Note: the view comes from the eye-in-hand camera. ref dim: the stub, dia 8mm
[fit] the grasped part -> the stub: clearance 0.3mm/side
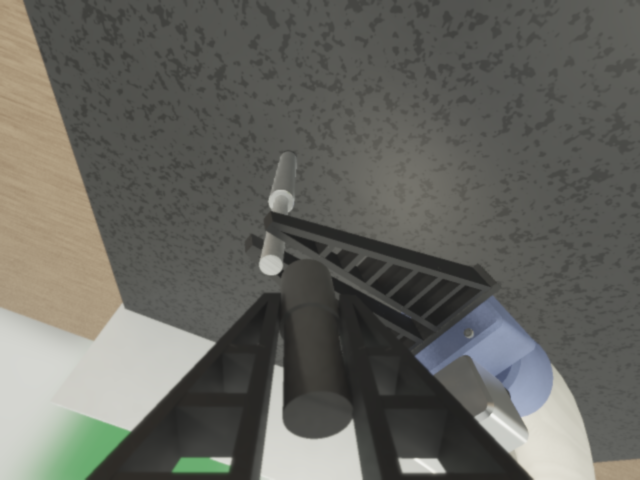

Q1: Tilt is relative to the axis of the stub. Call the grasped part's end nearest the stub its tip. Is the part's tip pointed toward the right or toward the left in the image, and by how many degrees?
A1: Toward the left, 2°

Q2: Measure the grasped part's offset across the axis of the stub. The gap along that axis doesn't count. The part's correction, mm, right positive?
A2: -12.3 mm
